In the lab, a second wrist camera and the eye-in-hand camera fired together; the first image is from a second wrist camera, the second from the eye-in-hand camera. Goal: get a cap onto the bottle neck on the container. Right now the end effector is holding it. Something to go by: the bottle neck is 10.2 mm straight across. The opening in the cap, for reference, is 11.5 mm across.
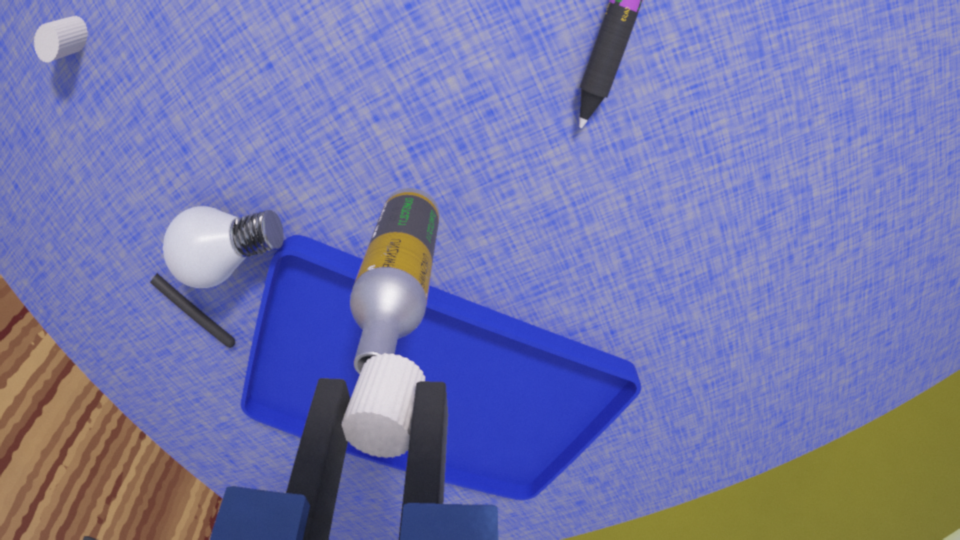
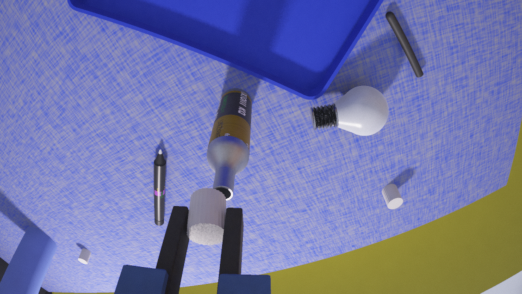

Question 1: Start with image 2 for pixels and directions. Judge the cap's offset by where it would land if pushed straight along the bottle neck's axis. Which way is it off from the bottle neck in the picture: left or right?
Left
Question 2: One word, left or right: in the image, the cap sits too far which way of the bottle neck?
left
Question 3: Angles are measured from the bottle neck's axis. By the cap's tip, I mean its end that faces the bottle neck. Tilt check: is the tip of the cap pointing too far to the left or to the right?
left
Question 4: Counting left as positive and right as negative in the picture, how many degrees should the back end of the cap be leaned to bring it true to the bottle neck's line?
5.3°
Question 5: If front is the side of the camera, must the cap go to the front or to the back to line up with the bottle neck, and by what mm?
To the front, 1.5 mm.
